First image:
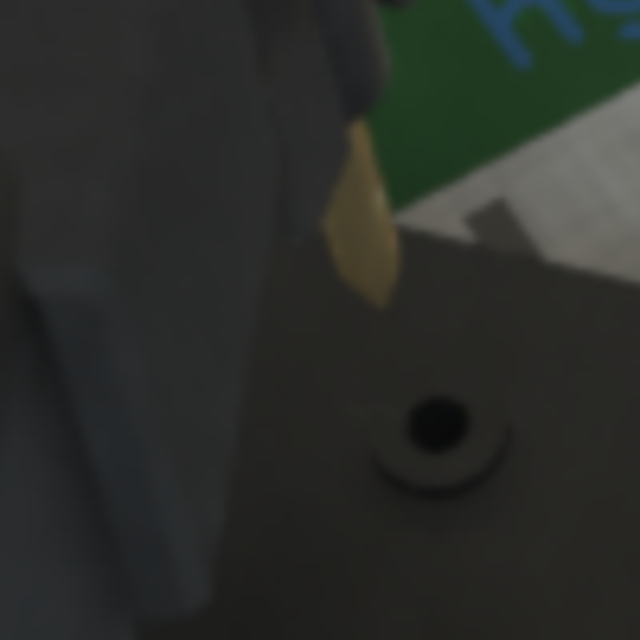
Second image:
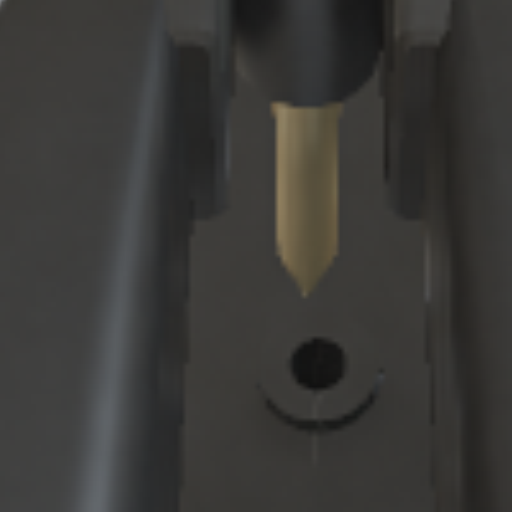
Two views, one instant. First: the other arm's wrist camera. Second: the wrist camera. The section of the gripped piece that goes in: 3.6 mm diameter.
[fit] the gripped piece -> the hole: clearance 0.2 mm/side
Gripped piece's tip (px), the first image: (382, 304)
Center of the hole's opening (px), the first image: (438, 425)
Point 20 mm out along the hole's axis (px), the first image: (400, 254)
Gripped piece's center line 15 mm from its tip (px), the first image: (344, 177)
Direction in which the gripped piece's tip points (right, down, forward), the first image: [0.00, 0.55, 0.83]
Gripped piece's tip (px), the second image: (307, 291)
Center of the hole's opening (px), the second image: (318, 364)
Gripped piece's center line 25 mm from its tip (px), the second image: (307, 59)
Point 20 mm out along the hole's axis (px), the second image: (303, 208)
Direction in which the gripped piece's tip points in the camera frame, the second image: [0.00, 0.67, 0.74]
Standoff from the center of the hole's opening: 13 mm
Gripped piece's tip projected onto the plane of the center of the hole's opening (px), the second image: (317, 390)
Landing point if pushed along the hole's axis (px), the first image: (408, 415)
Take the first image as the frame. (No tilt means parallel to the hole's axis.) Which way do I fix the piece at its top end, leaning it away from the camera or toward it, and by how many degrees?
Away from the camera, 2°
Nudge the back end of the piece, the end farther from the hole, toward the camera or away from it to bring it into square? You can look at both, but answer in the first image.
Away from it
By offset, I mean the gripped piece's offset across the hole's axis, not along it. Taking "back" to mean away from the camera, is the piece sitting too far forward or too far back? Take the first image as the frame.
too far back
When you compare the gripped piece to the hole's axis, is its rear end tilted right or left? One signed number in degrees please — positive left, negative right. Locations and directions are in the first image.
+2
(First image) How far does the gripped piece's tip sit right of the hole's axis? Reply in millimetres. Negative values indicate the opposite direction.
-2
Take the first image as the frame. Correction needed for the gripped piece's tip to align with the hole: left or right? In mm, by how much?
Right, 2 mm
